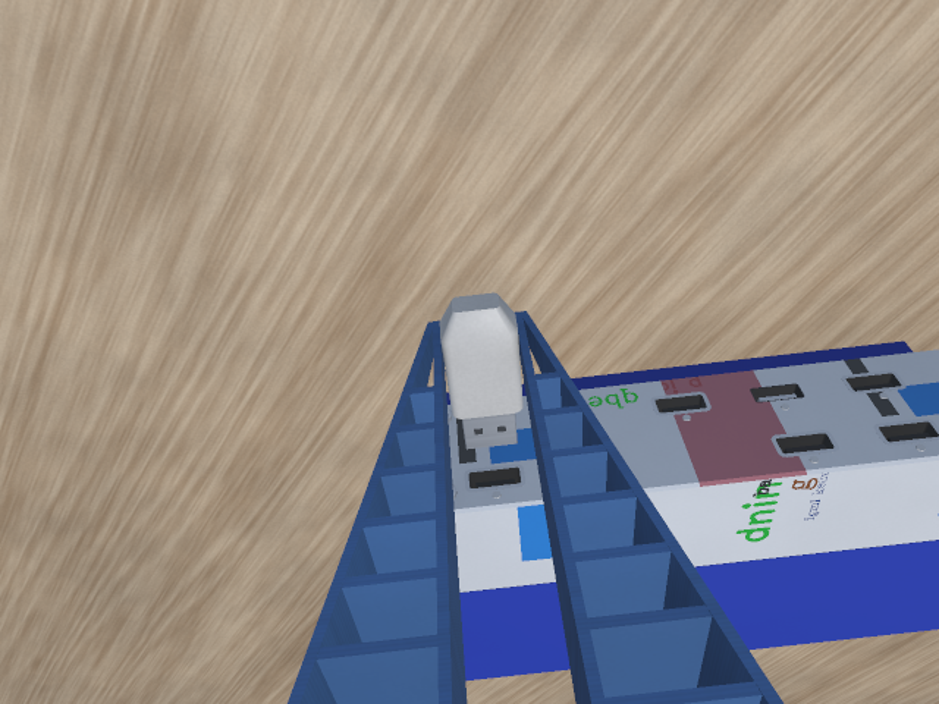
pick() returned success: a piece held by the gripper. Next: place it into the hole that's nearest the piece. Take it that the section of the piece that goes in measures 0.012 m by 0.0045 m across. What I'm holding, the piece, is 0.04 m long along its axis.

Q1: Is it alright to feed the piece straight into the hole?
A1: Yes. It's lined up and straight, so guide it straight in.
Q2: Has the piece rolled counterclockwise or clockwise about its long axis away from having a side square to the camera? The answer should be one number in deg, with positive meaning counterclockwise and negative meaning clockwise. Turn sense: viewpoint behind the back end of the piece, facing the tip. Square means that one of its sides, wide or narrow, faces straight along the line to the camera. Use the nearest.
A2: 0
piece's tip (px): (491, 440)
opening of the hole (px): (494, 478)
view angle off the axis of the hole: 40°
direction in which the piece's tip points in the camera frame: [0.09, 0.76, 0.64]
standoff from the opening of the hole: 13.4 mm
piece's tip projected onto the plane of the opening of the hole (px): (495, 477)
